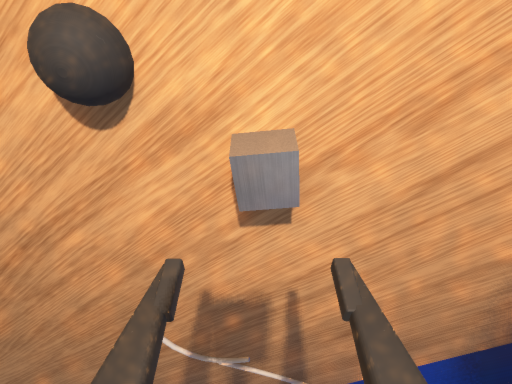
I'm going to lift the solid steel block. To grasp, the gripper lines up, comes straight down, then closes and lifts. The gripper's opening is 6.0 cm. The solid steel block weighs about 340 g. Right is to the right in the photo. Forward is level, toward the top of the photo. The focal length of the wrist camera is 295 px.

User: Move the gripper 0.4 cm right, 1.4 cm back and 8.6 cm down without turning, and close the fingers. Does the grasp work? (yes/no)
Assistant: yes

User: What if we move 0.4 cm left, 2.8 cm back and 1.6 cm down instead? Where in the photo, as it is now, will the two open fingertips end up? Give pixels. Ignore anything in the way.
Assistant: (189, 271) and (307, 270)

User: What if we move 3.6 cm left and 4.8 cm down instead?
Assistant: (132, 189) and (245, 188)

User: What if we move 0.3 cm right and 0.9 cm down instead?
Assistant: (194, 246) and (334, 246)

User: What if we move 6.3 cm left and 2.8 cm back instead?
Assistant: (59, 300) and (187, 300)

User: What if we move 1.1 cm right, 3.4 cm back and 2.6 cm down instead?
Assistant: (223, 261) and (332, 261)

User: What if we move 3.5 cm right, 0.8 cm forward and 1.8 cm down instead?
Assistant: (268, 219) and (406, 218)

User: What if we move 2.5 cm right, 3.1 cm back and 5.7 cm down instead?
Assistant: (249, 218) and (345, 218)

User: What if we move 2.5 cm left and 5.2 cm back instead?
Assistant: (151, 325) and (266, 325)
